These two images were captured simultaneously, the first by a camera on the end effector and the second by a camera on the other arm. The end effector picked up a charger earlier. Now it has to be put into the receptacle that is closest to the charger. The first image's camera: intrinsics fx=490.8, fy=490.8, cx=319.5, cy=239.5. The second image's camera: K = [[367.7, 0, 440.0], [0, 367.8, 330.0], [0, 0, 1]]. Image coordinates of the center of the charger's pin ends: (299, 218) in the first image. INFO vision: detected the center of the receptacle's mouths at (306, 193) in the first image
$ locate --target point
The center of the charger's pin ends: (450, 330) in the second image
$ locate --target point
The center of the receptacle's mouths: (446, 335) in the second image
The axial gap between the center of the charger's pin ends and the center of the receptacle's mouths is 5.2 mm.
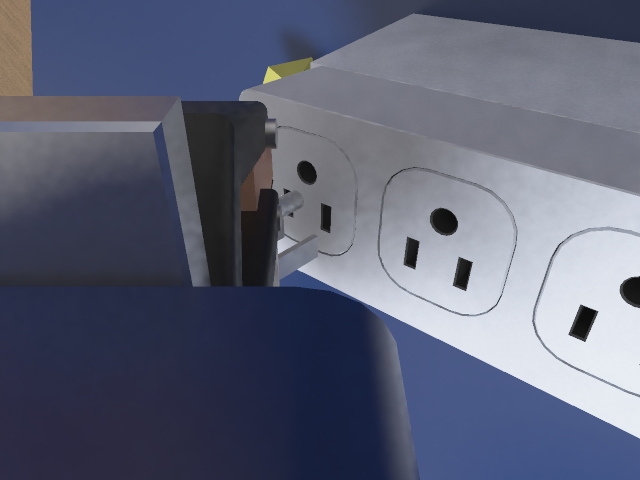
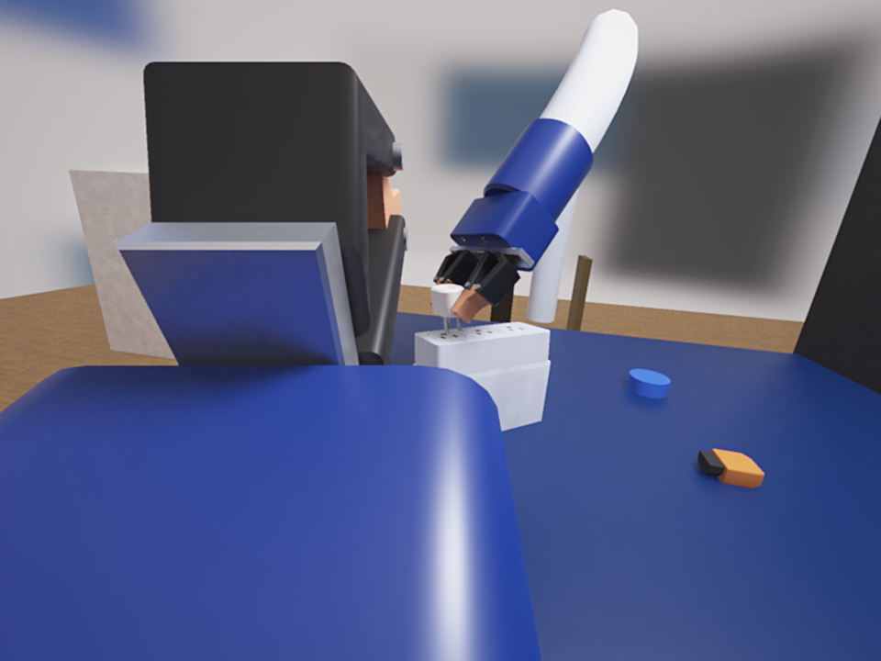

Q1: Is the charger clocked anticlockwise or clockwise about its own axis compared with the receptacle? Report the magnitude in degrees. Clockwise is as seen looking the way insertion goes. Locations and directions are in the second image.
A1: 0.0°
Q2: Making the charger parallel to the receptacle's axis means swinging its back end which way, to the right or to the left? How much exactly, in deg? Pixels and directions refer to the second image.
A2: Right, 5.0°
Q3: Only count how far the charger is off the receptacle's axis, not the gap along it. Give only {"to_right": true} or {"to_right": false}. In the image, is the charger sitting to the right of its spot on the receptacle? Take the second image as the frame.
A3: {"to_right": true}
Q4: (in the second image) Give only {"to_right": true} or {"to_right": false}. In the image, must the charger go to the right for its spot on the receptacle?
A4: {"to_right": false}
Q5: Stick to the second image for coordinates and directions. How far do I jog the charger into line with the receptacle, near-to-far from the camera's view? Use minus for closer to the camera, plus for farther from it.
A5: +3 mm
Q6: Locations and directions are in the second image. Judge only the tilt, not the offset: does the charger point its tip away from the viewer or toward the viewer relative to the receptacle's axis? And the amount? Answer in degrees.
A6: Away, 4.3°
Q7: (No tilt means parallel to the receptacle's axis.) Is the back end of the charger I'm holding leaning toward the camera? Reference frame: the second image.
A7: Yes.
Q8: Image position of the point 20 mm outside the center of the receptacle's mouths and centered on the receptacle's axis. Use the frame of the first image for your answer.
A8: (252, 225)
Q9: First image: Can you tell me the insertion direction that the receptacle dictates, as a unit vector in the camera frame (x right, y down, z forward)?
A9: [0.61, -0.43, 0.66]
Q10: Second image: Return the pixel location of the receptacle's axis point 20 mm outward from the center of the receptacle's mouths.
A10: (446, 314)
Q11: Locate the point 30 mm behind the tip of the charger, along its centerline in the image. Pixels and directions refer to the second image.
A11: (448, 298)
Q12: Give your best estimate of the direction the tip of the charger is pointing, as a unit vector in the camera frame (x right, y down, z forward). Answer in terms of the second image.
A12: [0.08, 0.96, 0.28]
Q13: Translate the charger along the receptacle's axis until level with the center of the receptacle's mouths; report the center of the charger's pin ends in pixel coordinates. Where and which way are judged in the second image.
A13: (450, 336)
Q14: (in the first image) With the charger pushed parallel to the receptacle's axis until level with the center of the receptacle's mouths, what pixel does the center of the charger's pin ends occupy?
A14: (311, 210)
